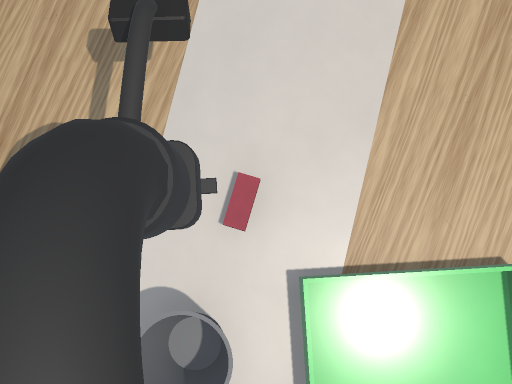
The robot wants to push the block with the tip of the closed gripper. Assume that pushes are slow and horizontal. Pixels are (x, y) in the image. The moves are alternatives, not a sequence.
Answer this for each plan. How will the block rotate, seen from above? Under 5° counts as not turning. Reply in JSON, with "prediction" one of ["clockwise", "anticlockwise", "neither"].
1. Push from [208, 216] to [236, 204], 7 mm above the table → {"prediction": "anticlockwise"}
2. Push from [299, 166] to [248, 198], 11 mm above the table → {"prediction": "anticlockwise"}
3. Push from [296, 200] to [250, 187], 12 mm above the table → {"prediction": "anticlockwise"}
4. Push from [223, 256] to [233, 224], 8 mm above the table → {"prediction": "neither"}
